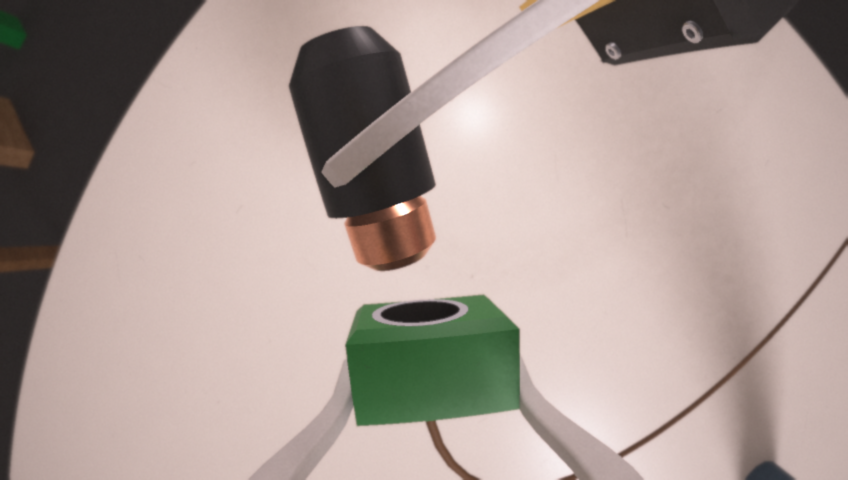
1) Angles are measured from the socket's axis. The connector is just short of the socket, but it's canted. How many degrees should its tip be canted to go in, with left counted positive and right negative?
+12°

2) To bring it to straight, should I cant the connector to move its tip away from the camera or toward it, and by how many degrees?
Tip toward the camera, 11°

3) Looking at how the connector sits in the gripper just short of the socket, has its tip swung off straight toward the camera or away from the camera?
Its tip has swung 11° away from the camera.

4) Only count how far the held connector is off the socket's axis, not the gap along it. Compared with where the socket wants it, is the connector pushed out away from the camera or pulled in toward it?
Pulled in

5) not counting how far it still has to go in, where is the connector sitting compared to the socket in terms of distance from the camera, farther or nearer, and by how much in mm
nearer, 5 mm

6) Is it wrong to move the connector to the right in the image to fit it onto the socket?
No

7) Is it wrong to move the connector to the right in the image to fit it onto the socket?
No

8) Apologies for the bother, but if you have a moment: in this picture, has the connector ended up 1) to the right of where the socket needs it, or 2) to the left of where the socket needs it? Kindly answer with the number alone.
2
